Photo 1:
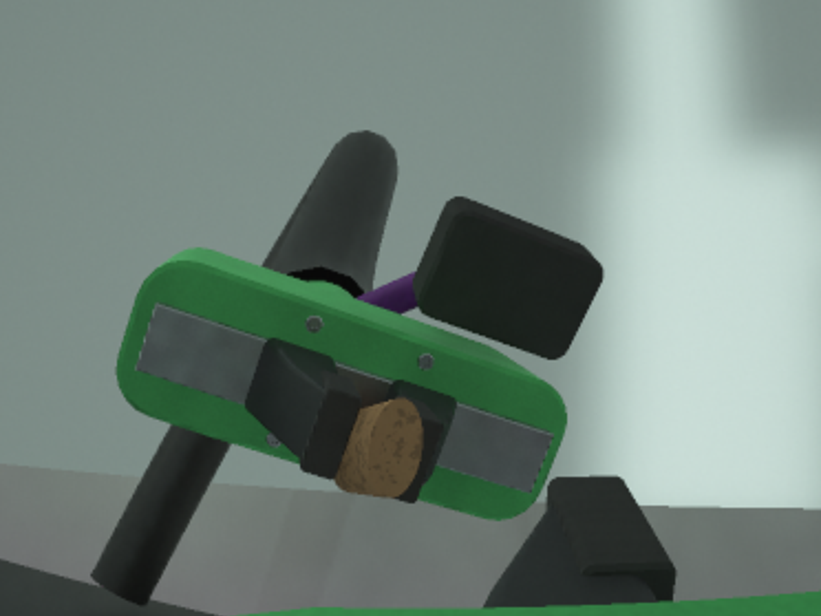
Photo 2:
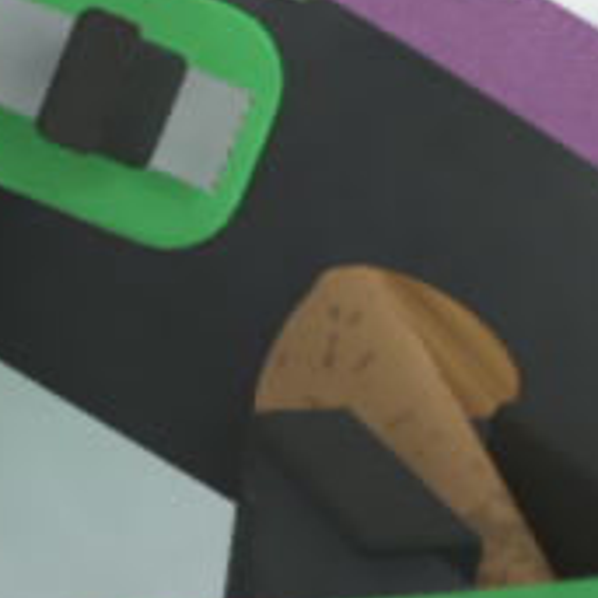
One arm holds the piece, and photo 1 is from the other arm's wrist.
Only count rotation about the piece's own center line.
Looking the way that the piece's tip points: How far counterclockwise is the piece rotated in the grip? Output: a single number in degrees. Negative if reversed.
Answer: -6.9

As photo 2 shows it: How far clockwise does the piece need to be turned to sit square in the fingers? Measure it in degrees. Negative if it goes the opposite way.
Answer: -6.9
